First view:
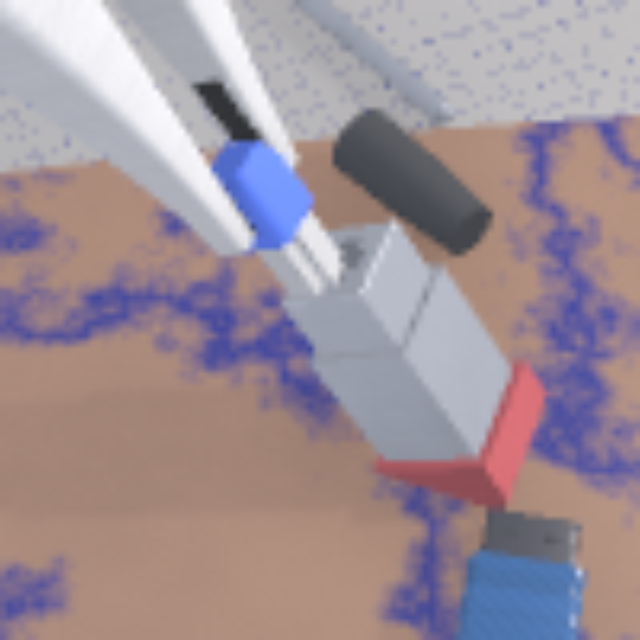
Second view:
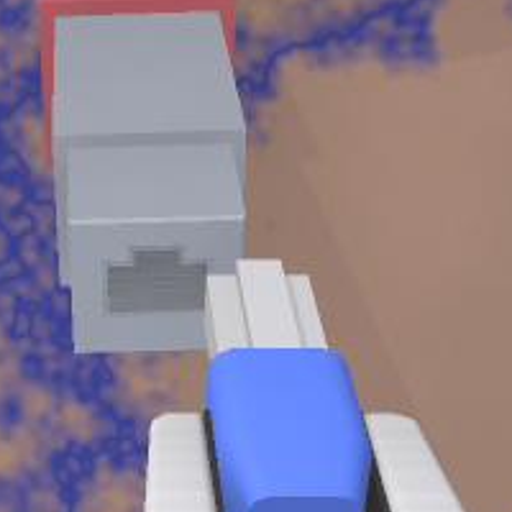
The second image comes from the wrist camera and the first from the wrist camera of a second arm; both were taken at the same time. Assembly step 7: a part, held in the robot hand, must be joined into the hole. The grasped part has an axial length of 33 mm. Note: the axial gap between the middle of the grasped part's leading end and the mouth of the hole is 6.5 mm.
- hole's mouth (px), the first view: (338, 261)
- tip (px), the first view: (317, 277)
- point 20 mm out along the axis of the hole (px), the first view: (288, 193)
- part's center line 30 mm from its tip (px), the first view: (238, 170)
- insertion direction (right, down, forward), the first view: [0.52, 0.60, 0.61]
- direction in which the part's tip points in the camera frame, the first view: [0.52, 0.60, 0.61]
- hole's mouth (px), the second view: (157, 288)
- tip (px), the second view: (255, 297)
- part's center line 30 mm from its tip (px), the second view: (297, 506)
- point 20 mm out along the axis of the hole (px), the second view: (169, 409)
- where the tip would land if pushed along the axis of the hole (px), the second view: (247, 261)
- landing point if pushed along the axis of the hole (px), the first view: (334, 299)
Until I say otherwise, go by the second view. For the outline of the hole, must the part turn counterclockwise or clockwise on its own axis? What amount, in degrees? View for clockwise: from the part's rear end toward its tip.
counterclockwise, 2.1°
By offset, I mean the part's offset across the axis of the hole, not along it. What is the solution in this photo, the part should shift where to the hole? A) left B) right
A
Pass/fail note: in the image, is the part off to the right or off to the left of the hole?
Off to the right
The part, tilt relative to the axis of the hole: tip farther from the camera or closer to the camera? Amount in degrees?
0.0°
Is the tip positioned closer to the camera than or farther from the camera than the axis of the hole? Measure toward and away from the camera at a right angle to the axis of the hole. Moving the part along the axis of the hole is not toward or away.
closer
